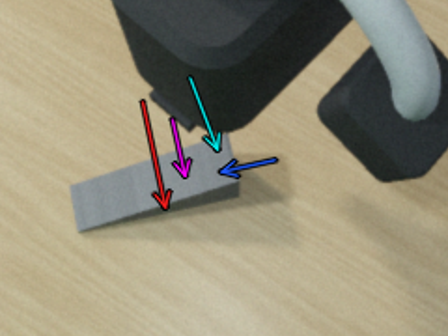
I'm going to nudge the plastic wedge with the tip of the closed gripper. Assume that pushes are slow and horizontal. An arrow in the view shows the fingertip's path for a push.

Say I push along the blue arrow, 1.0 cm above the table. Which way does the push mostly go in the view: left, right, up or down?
left

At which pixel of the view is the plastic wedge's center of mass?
(175, 182)

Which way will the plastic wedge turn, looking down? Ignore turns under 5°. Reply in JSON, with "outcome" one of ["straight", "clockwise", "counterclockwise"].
{"outcome": "straight"}
